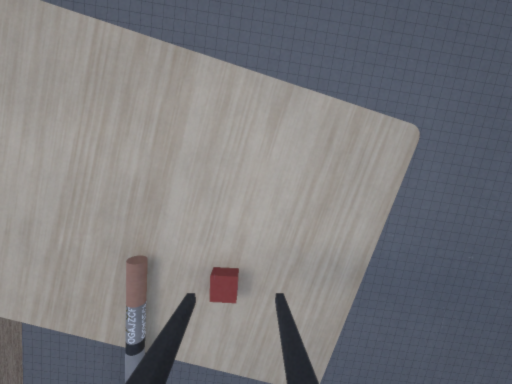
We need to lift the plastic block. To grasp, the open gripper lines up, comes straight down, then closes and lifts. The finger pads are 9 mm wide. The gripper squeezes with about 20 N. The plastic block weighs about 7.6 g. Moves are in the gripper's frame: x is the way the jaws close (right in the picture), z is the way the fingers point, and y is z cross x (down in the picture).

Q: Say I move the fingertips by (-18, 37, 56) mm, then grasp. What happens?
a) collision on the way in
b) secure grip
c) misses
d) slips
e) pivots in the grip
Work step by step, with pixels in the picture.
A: Open fingertips: (194, 294) and (247, 294)
Their height above the table: 9 mm
Way in: clear.
The fingers overlap it by 6 mm from their tips.
Width at the pads: 23 mm
Once gripped, the pads press on it head-on.
Weight: about 7.6 g
Center of mass: (224, 284), 10 mm horizontally from the middle of where it's gripped
The pads can hold that.
Answer: b

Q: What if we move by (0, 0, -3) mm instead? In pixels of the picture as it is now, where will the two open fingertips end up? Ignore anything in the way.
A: (194, 301) and (275, 300)

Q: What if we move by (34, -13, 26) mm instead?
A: (252, 258) and (318, 258)
